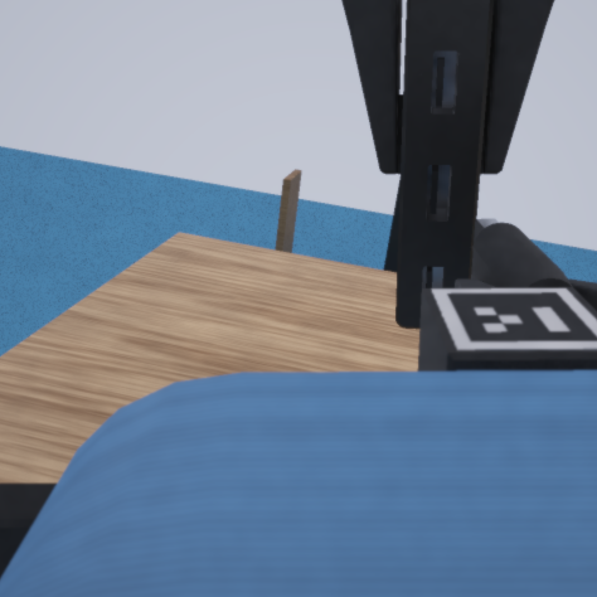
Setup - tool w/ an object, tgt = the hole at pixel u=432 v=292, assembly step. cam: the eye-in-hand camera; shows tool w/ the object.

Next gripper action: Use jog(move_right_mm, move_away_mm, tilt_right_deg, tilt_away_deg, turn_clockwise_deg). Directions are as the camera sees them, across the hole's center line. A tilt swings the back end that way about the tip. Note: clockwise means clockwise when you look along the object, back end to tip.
jog(-12.1, 11.1, -9, -2, 0)
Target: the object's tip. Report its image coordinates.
[483, 245]
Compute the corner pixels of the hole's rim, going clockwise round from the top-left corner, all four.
[423, 266], [445, 267], [442, 317], [420, 316]
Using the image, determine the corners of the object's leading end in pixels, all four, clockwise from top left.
[475, 218], [496, 218], [491, 270], [471, 271]
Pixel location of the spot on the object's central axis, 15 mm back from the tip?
[501, 267]
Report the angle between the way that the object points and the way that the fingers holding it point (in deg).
0
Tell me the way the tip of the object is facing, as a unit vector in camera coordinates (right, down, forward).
[0.01, -0.35, 0.94]
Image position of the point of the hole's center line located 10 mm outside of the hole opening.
[432, 308]
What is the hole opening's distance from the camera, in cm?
15.3 cm
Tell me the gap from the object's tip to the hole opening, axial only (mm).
3.0
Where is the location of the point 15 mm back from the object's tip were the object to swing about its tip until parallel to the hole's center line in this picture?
[488, 267]
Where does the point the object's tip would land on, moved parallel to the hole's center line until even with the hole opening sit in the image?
[482, 241]
